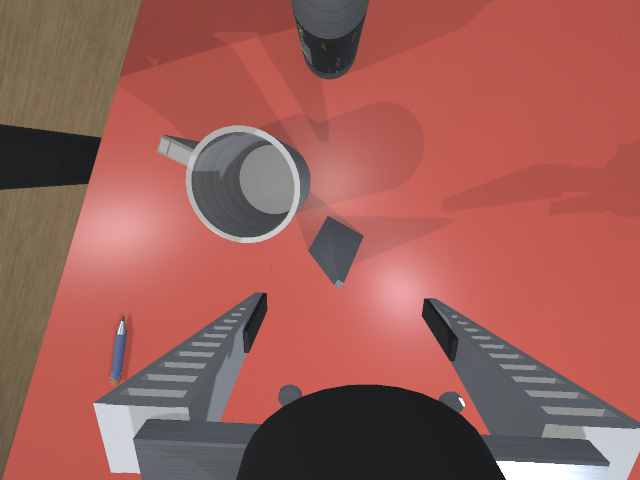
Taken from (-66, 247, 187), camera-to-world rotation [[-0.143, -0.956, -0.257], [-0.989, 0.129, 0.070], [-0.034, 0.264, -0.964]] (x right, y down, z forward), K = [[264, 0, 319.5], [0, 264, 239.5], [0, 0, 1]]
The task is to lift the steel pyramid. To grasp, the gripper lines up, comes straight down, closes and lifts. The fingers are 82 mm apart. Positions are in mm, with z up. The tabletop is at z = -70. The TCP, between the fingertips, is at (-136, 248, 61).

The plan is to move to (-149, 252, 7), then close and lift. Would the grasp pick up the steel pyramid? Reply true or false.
false

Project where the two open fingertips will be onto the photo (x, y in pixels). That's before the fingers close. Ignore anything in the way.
(282, 281) and (393, 285)

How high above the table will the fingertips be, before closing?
77 mm
